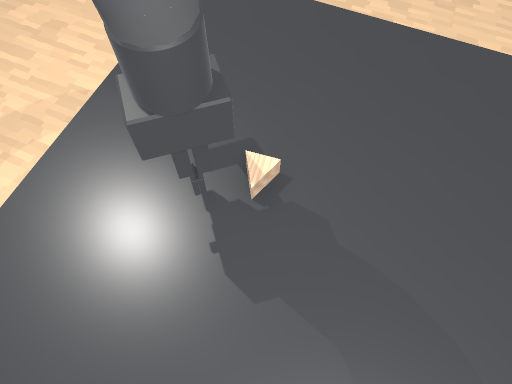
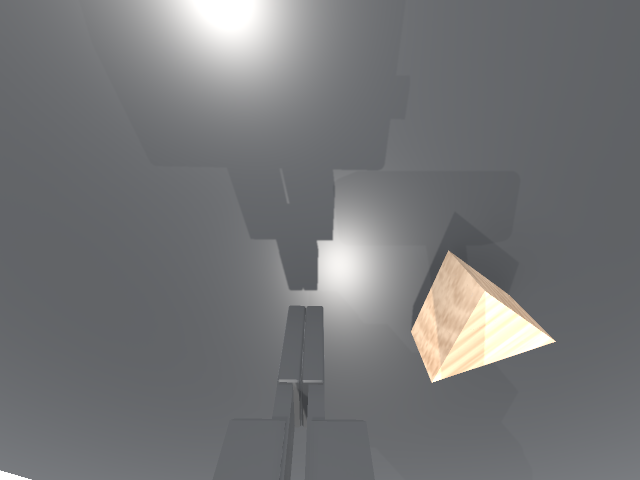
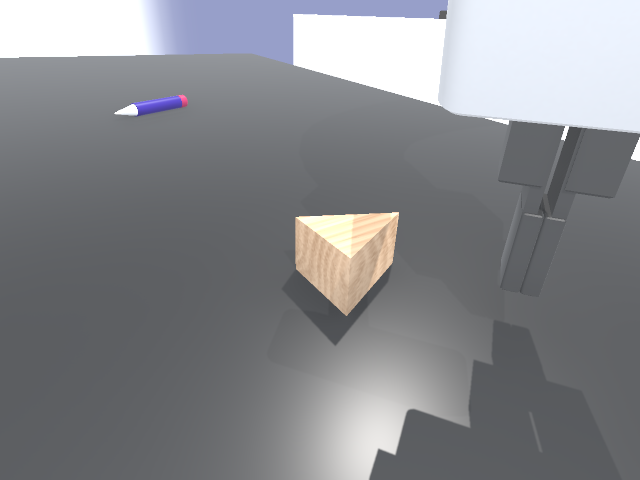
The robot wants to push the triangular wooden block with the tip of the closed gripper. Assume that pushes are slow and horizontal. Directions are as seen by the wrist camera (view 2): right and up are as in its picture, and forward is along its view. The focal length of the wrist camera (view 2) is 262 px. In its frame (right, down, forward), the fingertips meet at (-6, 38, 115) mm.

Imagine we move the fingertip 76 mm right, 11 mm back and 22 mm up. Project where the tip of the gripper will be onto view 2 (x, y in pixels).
(496, 280)

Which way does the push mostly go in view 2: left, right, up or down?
right

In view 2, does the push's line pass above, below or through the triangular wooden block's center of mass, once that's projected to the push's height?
Above it

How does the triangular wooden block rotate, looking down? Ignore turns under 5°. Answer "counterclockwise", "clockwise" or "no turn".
clockwise
